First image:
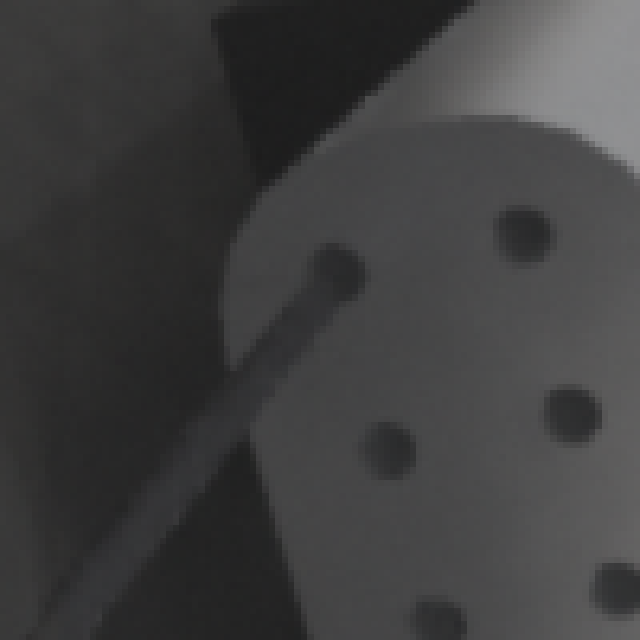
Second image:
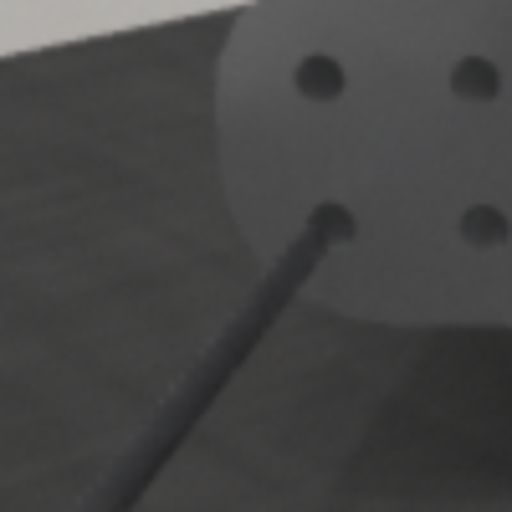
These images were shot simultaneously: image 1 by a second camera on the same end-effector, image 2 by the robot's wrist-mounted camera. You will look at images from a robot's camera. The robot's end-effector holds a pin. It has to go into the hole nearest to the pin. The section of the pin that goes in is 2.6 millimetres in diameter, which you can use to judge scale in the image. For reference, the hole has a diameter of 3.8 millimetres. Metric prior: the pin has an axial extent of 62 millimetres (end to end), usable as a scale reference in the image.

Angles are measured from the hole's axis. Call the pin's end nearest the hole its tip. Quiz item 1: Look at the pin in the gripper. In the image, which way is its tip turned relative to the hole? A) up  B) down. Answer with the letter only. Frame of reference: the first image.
A
